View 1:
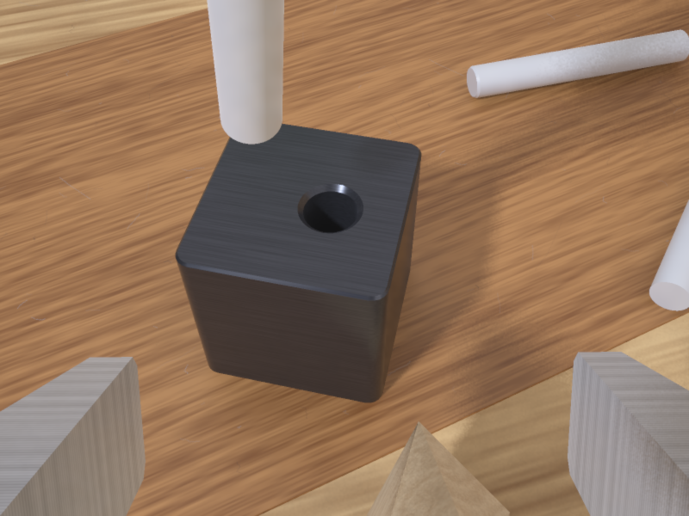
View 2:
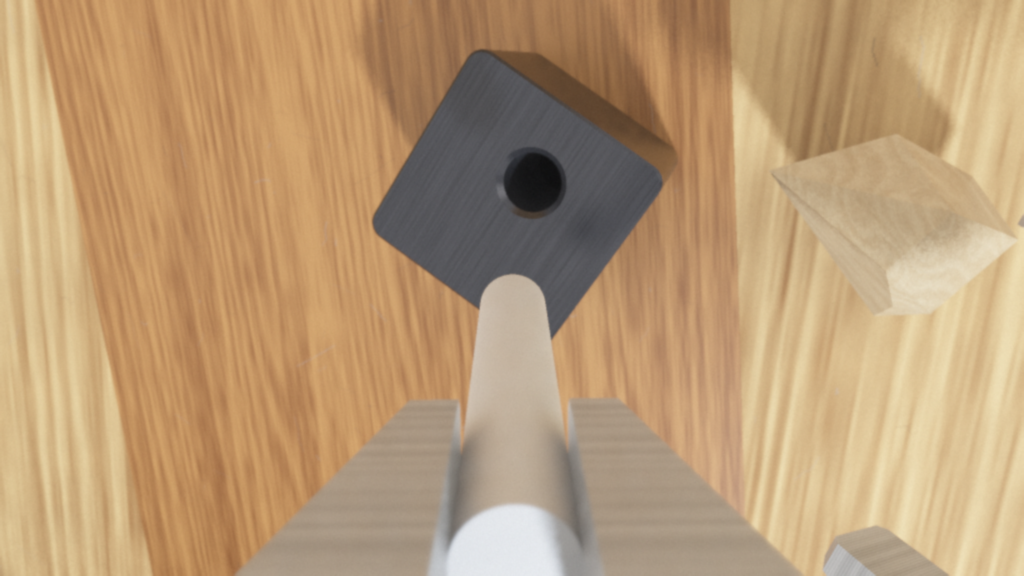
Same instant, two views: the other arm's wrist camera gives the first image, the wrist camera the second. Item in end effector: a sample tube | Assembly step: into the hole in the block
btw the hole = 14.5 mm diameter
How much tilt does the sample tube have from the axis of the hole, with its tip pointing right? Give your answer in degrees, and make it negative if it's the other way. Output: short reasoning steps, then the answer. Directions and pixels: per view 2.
Tip at (512, 304)
50 mm back along its center line: (513, 398)
If it were straight, that would be at (425, 396)
The difference has a component of 85.1 px right
At about 6.79 px/mm, that's 85.1 / 6.79 = 12.5 mm
Its back end leans asin(12.5 / 50) = 14° that way, so its tip points left
Answer: -14
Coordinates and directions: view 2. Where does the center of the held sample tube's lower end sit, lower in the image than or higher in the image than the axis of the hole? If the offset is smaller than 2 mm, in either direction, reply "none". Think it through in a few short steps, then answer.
Tip at (512, 304), hole at (531, 183)
Gap along the axis ≈ 41.1 mm
Pushed straight in, it lands at (554, 260)
Its miss has a component of 76.0 px toward the bottom of the picture
Scale that way ≈ 4.11 px/mm
Offset = 76.0 / 4.11 = 18.5 mm
Answer: lower
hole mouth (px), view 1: (330, 207)
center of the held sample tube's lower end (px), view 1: (251, 120)
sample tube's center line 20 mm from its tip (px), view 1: (248, 58)
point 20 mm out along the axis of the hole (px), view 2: (510, 195)
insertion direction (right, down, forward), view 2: [0.25, -0.24, 0.94]
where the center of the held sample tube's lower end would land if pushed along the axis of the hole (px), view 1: (269, 244)
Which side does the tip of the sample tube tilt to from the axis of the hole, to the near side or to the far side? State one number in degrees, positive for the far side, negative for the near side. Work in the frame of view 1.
14
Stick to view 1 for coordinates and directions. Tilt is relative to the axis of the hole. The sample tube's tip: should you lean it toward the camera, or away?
toward
